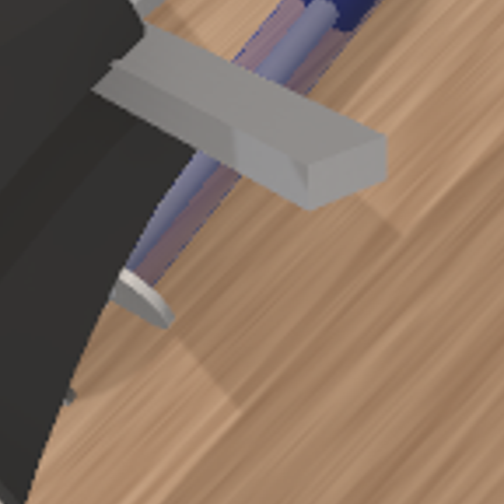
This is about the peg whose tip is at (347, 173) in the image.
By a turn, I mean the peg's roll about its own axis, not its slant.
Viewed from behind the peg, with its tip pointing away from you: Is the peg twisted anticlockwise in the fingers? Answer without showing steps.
yes

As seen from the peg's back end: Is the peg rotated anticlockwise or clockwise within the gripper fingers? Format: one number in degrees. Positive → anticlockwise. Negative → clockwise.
25

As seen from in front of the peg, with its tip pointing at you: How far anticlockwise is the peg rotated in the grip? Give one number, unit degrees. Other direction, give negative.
-25

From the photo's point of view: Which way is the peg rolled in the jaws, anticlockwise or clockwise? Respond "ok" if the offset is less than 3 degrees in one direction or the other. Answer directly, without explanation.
clockwise
